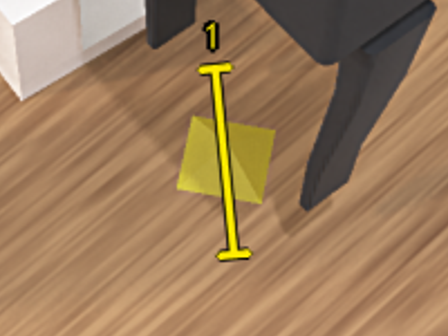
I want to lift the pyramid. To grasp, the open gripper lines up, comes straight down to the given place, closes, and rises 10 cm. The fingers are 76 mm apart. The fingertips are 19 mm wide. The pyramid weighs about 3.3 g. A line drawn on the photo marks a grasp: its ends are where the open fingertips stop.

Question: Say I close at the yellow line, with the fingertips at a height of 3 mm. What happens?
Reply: It slips out of the fingers as they lift.
